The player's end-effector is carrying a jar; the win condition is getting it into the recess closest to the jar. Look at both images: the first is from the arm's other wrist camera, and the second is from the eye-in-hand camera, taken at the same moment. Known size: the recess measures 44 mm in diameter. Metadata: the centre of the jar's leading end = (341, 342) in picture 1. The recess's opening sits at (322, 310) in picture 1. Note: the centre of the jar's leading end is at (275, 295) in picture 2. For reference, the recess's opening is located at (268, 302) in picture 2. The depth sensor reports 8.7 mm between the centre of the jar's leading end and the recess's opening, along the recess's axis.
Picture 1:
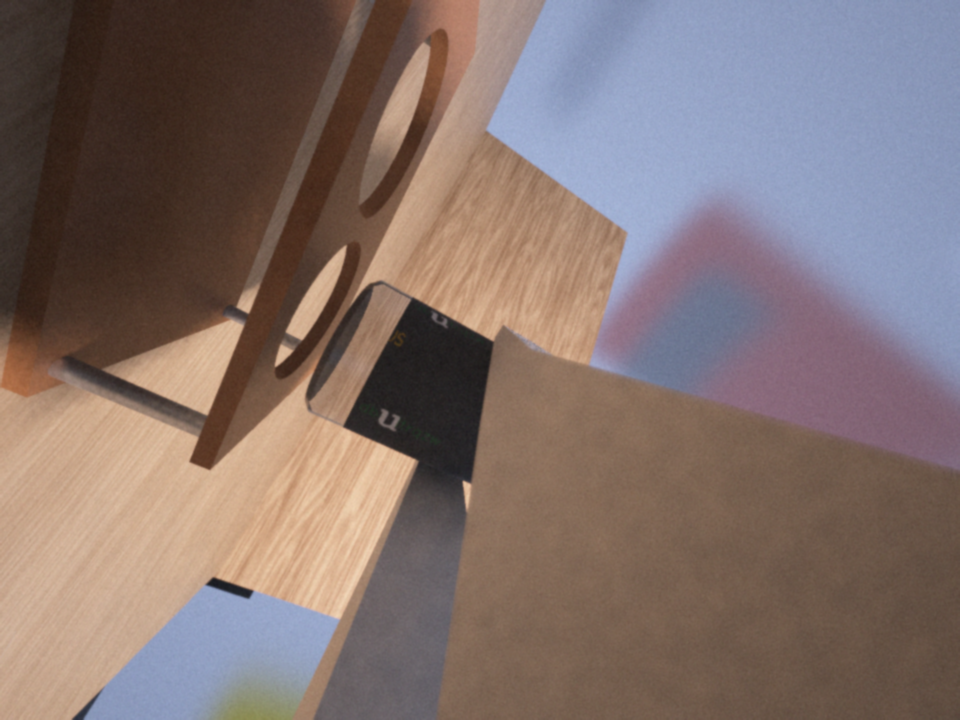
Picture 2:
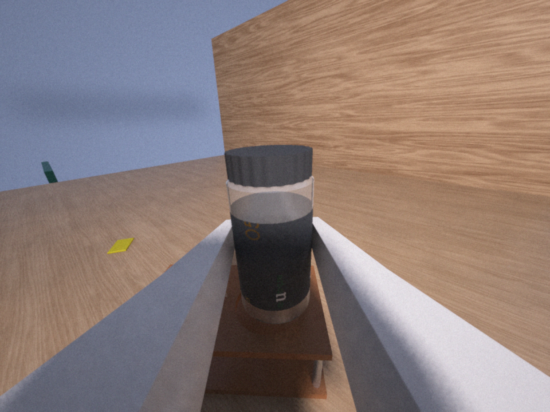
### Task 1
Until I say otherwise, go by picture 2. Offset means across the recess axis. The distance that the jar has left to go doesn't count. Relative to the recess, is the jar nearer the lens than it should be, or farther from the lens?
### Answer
Nearer
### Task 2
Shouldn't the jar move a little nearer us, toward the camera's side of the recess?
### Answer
No
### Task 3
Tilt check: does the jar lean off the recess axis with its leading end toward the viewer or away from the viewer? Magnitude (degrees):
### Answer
0°
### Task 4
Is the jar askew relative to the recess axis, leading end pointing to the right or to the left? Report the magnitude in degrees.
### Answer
Right, 1°
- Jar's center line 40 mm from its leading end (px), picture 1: (462, 402)
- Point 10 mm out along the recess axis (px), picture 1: (354, 328)
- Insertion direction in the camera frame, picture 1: [-0.85, -0.47, -0.21]
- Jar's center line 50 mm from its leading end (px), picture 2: (272, 226)
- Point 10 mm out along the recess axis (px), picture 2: (268, 291)
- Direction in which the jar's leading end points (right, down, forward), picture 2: [0.04, 0.92, 0.38]
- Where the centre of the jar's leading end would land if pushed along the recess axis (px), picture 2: (276, 304)
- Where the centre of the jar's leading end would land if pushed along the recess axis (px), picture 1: (312, 327)
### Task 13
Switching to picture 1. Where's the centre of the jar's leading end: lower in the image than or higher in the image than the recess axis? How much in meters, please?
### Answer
Lower, 0.0053 m
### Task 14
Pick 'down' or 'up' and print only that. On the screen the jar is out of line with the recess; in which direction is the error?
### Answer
down
